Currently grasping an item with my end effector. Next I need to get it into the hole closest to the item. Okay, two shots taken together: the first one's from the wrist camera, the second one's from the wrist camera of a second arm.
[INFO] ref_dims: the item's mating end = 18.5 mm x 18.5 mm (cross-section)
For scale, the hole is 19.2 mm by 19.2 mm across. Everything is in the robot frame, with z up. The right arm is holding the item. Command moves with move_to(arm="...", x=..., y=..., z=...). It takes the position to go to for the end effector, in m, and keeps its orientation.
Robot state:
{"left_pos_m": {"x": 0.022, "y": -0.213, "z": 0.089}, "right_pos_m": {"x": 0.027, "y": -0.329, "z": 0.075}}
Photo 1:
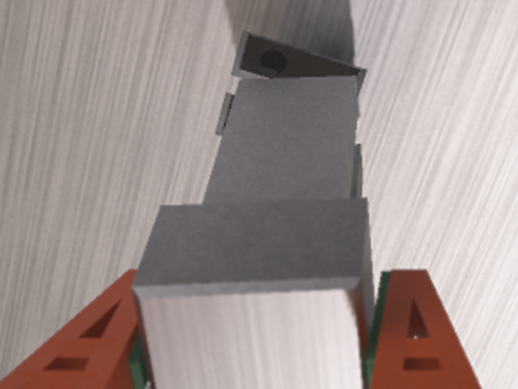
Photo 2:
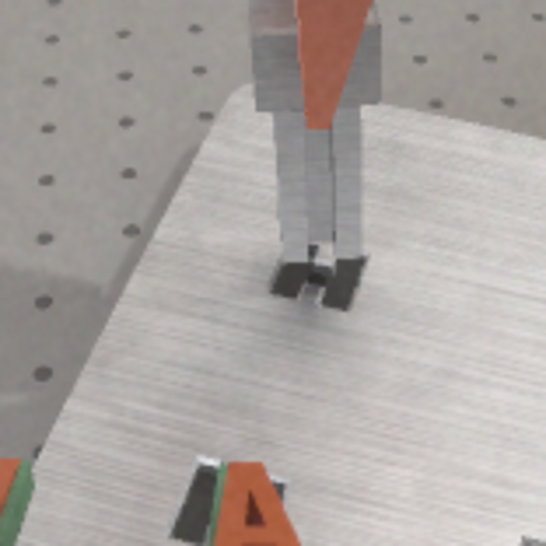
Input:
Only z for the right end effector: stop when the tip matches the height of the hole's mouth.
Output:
move_to(arm="right", x=0.027, y=-0.329, z=0.066)
